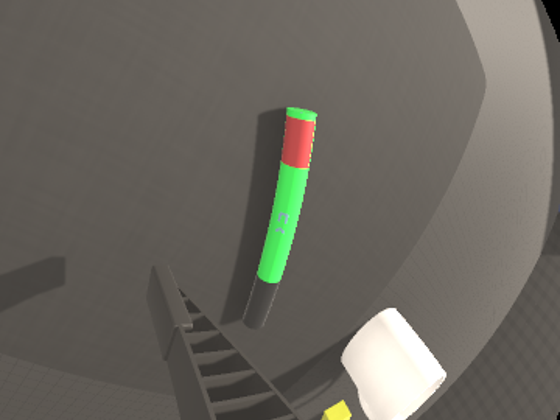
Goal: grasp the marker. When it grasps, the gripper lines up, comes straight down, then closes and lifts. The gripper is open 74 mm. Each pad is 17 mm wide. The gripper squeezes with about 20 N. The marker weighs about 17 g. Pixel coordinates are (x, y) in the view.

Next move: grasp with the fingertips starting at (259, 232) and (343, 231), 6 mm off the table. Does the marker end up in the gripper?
Yes
